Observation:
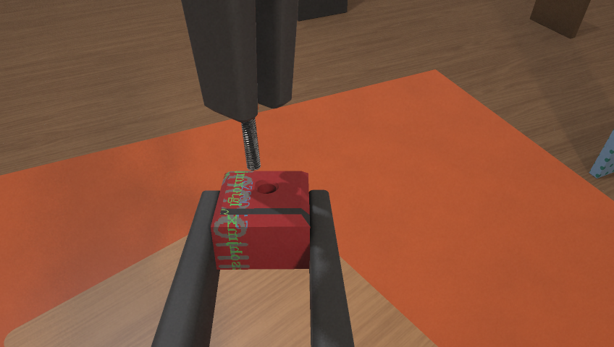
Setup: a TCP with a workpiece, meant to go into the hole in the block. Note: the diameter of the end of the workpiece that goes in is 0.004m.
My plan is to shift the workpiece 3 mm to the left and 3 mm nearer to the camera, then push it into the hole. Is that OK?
Not yet. That move goes the wrong way. Swing the workpiece's rear end 2.6° to the right and 3.0° nearer to the camera, pivoting on its leading end. Shift the workpiece 3 mm to the right and 3 mm nearer to the camera. Then slide it straight in.
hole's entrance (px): [266, 186]
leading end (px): [253, 167]
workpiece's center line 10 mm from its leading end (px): [249, 135]
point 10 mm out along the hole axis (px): [264, 156]
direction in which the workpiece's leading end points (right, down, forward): [0.05, 0.87, 0.50]
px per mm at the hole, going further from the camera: 2.0
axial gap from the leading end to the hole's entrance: 5 mm
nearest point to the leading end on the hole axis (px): [265, 171]
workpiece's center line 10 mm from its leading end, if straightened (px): [251, 135]
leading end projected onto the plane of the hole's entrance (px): [254, 182]
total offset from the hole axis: 4 mm
